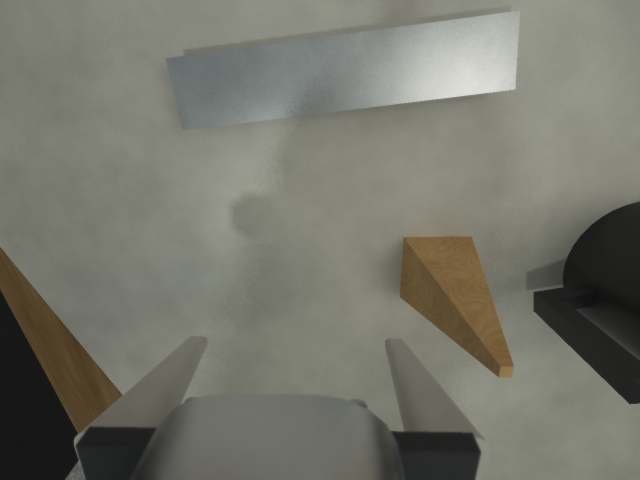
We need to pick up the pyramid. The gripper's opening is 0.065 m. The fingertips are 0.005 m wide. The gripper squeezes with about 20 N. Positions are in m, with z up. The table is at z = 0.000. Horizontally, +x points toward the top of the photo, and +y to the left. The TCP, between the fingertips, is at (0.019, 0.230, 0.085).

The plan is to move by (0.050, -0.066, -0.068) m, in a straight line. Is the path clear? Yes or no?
Yes
